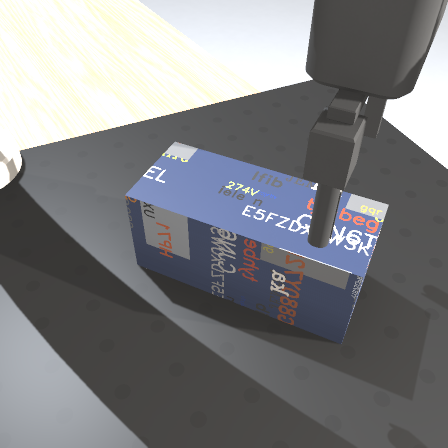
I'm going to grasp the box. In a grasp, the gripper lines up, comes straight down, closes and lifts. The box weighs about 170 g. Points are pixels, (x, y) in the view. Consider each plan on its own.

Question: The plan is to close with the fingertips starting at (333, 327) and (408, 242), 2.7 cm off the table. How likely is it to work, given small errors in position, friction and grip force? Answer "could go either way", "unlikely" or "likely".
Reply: unlikely

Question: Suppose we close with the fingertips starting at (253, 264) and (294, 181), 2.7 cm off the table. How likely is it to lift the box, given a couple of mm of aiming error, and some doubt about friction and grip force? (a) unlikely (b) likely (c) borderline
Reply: a

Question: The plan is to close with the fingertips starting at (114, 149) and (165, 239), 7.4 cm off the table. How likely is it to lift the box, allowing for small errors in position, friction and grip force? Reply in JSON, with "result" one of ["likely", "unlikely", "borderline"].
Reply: {"result": "unlikely"}
